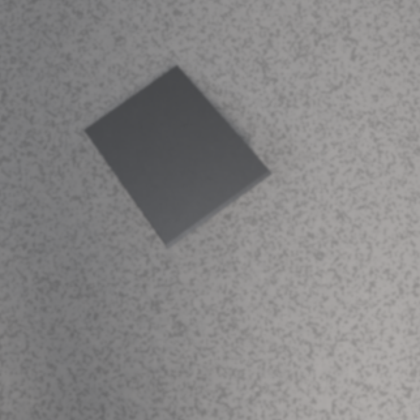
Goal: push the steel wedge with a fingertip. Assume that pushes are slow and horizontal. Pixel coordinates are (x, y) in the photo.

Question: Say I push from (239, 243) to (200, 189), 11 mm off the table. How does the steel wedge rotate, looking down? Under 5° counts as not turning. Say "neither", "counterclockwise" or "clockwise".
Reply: neither

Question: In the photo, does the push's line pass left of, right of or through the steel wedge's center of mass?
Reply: Through it

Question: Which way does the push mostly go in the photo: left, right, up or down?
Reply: up
